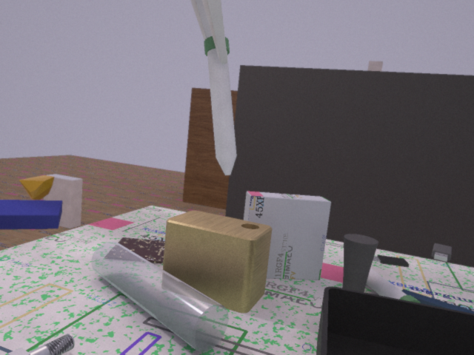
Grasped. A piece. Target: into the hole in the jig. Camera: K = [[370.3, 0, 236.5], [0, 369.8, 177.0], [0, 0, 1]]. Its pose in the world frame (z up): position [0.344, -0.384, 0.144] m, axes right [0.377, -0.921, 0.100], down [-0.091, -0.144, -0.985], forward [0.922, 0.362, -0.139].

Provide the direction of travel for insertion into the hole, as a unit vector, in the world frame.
[0.00, 0.00, -1.00]
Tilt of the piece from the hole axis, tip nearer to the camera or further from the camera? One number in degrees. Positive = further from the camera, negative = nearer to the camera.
-14
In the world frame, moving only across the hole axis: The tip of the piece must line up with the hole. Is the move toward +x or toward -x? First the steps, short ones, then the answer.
Move to the right ≈ 18.1 mm, along [0.35, -0.94, 0.00]
Move further from the camera ≈ 33.5 mm, along [0.94, 0.35, 0.00]
x: 18.1 × 0.35 + 33.5 × 0.94 = 37.8 mm
Answer: +x
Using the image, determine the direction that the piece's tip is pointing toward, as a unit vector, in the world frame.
[-0.16, -0.26, -0.95]
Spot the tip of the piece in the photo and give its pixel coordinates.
(227, 175)
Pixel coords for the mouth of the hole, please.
(250, 226)
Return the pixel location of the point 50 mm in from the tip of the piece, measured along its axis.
(221, 95)
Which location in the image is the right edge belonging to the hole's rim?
(259, 227)
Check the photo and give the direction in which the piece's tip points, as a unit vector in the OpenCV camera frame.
[0.09, 0.99, -0.11]
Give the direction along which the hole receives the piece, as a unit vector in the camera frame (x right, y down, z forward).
[-0.10, 0.99, 0.14]
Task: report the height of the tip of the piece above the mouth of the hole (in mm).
39.5 mm
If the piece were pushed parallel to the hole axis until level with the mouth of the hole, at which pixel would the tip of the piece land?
(221, 237)
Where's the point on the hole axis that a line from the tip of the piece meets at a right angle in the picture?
(256, 171)
